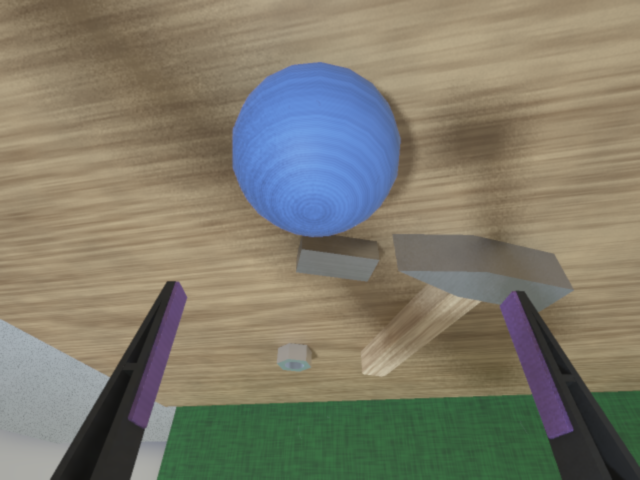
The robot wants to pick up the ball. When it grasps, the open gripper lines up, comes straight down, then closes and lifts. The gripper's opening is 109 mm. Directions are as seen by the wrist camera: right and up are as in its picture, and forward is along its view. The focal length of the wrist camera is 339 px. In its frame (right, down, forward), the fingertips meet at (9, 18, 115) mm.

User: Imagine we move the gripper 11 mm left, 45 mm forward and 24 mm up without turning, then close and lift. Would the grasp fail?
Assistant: Yes.

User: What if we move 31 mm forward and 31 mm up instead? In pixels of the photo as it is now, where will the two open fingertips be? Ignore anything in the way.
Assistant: (213, 205) and (465, 213)

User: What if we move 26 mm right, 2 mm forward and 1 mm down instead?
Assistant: (261, 292) and (576, 300)

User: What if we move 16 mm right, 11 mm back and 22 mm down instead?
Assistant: (220, 367) and (574, 376)

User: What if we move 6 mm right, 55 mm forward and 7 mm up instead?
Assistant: (240, 259) and (457, 265)

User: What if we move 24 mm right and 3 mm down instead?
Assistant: (254, 299) and (575, 308)

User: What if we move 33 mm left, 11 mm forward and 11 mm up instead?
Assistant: (106, 255) and (399, 264)

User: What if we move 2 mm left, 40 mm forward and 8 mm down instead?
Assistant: (215, 294) and (453, 301)

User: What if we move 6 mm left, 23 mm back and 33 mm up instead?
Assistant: (127, 180) and (527, 192)
